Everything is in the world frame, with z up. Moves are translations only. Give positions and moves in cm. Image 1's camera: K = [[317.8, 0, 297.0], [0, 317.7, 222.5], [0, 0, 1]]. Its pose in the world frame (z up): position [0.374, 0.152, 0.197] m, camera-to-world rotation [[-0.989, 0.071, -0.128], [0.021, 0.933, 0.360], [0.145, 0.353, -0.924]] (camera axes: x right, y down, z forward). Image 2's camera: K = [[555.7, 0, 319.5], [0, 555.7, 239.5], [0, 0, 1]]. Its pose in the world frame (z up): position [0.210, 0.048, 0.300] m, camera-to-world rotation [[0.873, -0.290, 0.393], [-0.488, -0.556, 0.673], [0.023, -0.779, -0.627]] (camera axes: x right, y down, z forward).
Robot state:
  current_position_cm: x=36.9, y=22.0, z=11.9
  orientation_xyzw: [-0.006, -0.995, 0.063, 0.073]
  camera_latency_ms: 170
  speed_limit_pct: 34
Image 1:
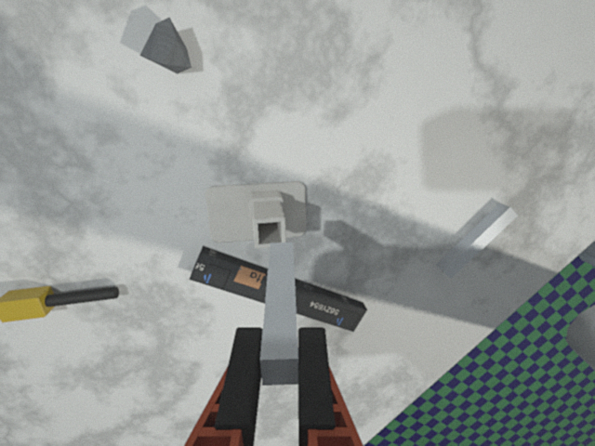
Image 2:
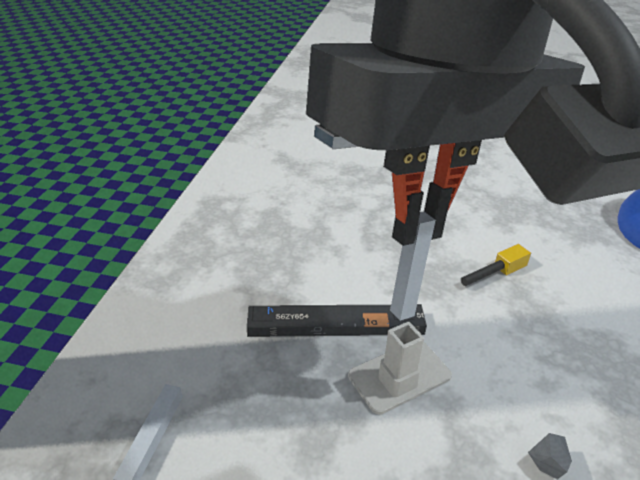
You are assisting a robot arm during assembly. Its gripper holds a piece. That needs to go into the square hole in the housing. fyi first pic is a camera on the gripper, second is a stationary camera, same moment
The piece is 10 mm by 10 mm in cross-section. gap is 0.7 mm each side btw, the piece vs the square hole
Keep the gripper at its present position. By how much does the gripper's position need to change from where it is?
x=0.0, y=0.0, z=0.0
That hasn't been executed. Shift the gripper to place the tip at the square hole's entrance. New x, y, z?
x=37.3, y=21.8, z=10.1
